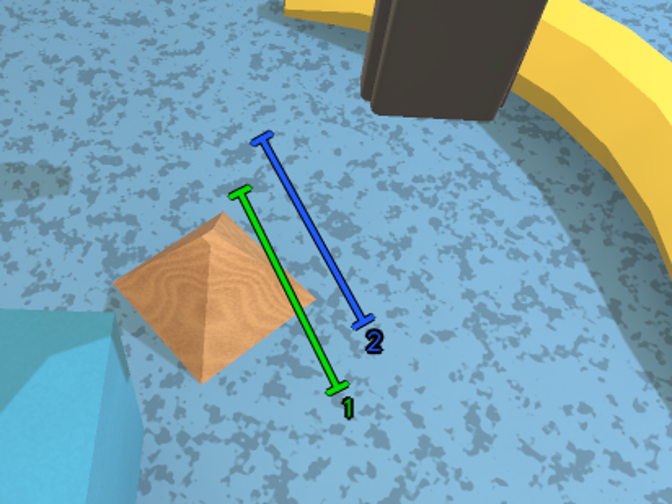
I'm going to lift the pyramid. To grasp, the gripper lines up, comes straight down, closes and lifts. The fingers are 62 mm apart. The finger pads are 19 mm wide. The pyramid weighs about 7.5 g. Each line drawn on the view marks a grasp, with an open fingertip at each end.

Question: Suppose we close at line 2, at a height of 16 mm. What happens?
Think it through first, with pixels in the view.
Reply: Open fingertips: (262, 138) and (363, 322)
Way in: clear.
Between the pads: nothing. They close 8 mm to the side of it.
Answer: The fingers miss it, and close on air.
